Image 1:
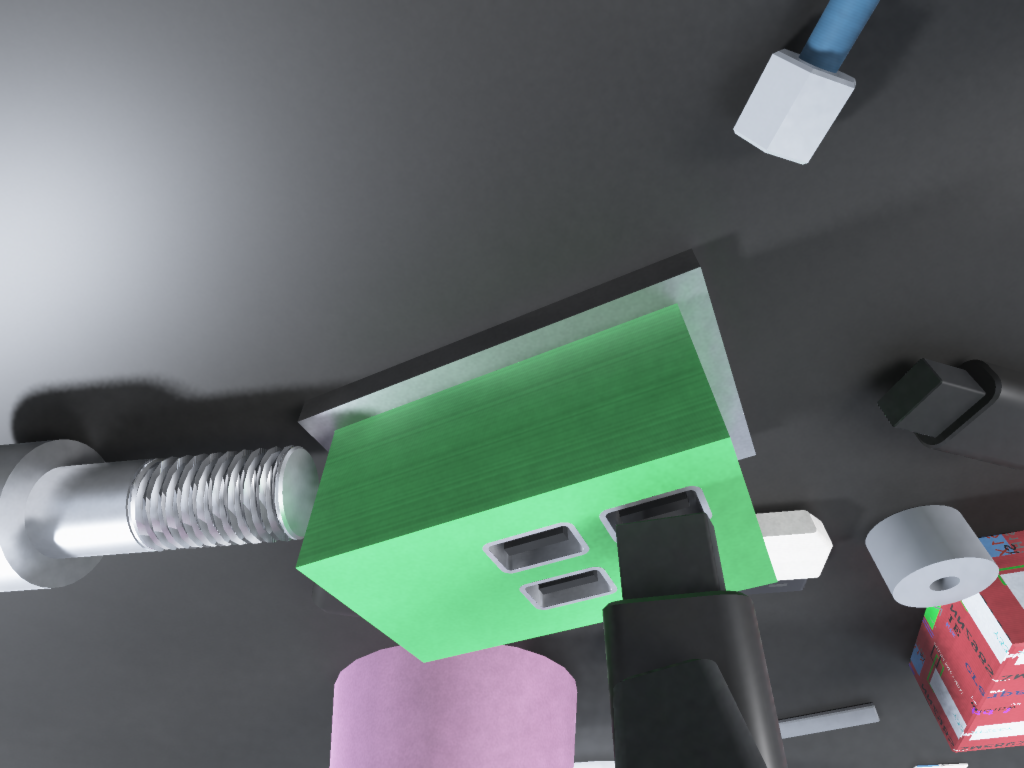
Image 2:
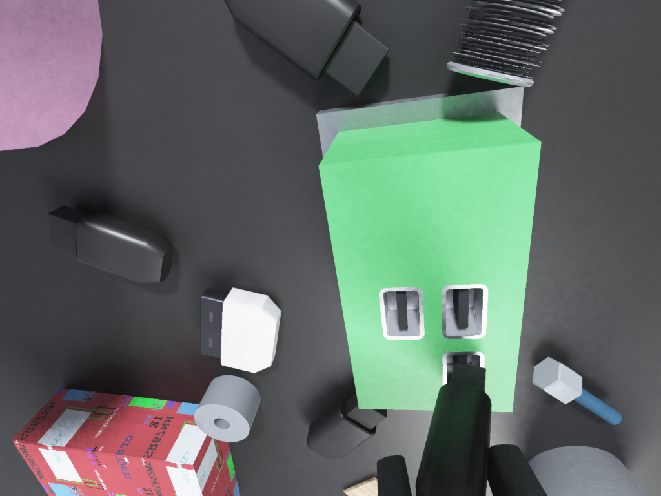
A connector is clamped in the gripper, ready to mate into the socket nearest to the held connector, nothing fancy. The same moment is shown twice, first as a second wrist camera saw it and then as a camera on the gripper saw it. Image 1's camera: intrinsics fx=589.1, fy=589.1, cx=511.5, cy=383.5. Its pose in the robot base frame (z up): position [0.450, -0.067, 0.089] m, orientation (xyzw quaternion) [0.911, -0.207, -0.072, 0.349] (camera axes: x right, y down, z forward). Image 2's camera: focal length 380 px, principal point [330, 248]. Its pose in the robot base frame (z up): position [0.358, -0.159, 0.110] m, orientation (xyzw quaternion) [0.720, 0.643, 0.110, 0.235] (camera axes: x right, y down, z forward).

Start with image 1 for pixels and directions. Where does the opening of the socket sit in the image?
[655, 516]
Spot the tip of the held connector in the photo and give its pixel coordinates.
[664, 525]
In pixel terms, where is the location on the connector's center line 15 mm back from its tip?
[680, 632]
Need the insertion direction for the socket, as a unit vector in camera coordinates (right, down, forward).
[-0.01, -0.67, 0.75]
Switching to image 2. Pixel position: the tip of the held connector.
[469, 386]
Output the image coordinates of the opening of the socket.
[463, 374]
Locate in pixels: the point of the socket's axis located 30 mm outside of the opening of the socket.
[487, 493]
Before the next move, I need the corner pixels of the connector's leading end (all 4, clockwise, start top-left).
[454, 361], [486, 367], [484, 409], [454, 403]
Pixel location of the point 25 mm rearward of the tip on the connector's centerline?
[456, 468]
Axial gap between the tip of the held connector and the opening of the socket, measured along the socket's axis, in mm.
2.8 mm
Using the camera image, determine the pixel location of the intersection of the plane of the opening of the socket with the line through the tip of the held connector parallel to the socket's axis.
[467, 377]
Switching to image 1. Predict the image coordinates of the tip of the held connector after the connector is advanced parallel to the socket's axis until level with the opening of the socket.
[660, 510]
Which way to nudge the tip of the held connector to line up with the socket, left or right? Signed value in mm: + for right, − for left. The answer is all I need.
-1.0
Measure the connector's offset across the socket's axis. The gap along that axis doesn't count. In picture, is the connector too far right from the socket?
Yes
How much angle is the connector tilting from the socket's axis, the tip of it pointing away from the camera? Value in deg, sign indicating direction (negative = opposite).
-16
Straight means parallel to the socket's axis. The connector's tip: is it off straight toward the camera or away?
Toward, by 16°.
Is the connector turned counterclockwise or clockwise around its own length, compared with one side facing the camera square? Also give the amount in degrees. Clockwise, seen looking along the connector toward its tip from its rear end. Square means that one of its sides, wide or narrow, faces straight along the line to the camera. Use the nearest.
Counterclockwise, 10°
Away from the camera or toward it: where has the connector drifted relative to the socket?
Toward it
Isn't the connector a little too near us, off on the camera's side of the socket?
Yes
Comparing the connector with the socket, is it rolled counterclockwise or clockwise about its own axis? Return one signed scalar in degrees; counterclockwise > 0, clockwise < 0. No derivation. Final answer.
0
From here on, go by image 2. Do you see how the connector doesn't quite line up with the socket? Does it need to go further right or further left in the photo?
It needs to go further left.
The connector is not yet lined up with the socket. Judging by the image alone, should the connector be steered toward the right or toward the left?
Toward the left
